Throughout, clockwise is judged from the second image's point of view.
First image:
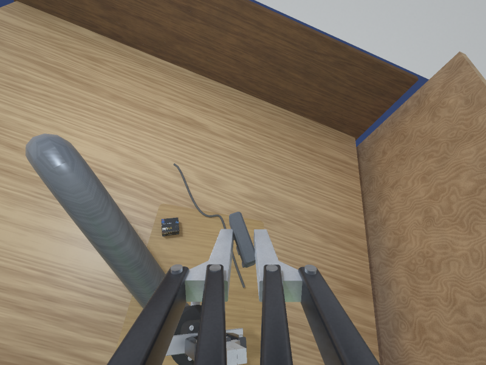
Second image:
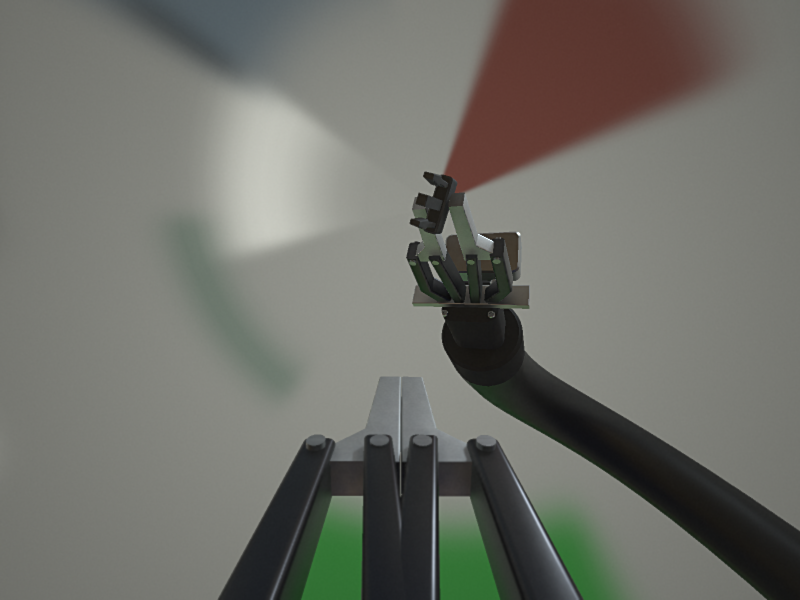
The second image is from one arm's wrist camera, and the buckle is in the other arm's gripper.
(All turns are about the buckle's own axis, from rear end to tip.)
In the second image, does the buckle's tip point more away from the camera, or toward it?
Toward
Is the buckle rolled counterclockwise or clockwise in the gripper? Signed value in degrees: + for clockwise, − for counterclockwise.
+20
